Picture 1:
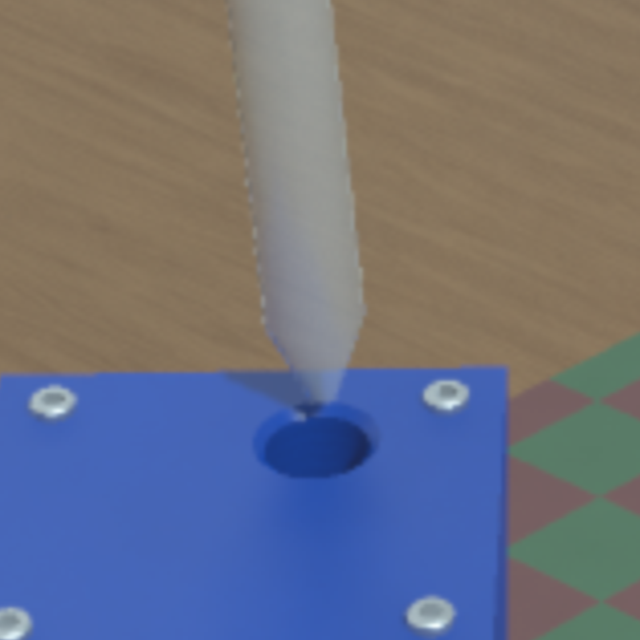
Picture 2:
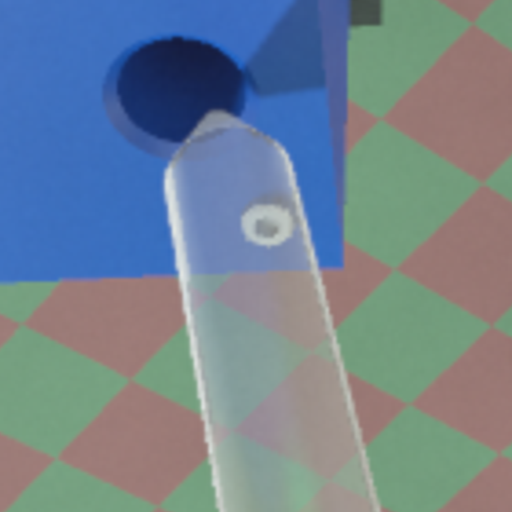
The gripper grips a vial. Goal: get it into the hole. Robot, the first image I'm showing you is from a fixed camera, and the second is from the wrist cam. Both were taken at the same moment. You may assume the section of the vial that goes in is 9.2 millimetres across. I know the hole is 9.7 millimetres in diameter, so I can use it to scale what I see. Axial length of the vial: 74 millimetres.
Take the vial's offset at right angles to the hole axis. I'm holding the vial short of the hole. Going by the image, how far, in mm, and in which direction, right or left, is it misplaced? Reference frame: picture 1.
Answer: 0.7 mm, right
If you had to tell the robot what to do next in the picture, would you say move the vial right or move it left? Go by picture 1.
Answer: I'd say move it left.
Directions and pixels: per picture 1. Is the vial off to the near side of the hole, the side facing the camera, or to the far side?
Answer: far
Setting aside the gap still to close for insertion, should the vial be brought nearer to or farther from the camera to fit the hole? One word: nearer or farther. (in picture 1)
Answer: nearer
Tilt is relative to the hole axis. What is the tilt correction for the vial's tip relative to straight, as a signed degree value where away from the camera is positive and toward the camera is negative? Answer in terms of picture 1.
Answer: +10°
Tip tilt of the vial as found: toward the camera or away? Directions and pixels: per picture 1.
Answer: As found, the tip is tilted 10° toward the camera.
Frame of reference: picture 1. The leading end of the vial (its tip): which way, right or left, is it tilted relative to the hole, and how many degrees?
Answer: Right, 4°
